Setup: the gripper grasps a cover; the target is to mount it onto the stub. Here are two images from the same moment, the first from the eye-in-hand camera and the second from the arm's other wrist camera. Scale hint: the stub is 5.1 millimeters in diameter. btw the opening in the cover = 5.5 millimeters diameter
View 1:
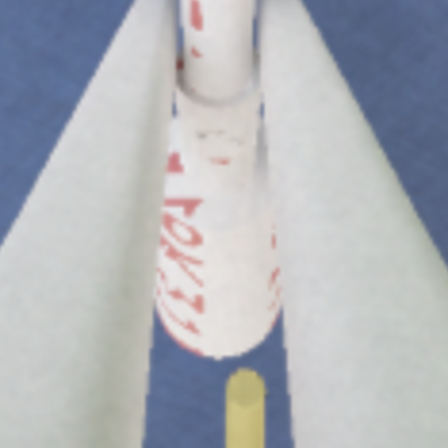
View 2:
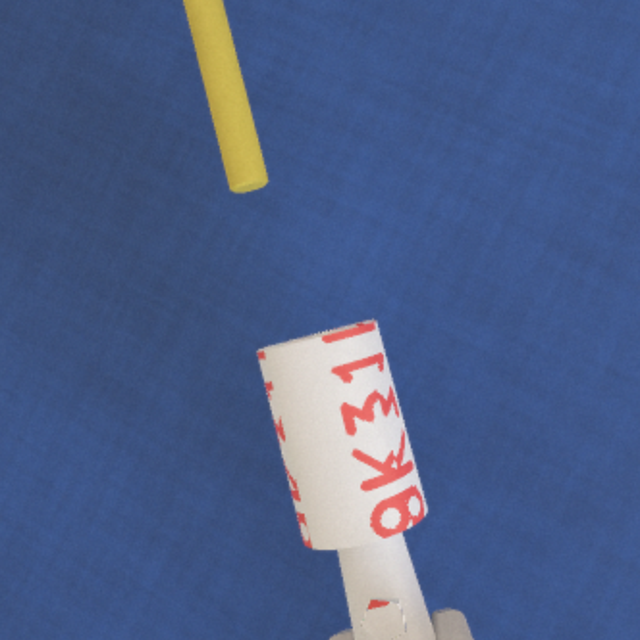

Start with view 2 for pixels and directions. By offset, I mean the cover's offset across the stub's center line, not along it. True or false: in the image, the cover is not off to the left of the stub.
True
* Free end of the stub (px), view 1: (245, 388)
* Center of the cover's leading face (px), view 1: (218, 289)
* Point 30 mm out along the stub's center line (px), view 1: (248, 245)
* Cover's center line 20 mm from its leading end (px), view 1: (218, 183)
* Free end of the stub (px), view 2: (250, 187)
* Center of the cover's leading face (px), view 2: (316, 334)
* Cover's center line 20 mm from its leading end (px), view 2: (357, 495)
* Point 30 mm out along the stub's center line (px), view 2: (308, 418)
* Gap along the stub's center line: 20.3 mm
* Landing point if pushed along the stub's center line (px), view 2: (276, 181)
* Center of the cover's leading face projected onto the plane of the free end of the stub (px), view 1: (218, 382)
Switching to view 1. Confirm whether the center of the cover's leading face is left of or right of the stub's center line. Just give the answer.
Left
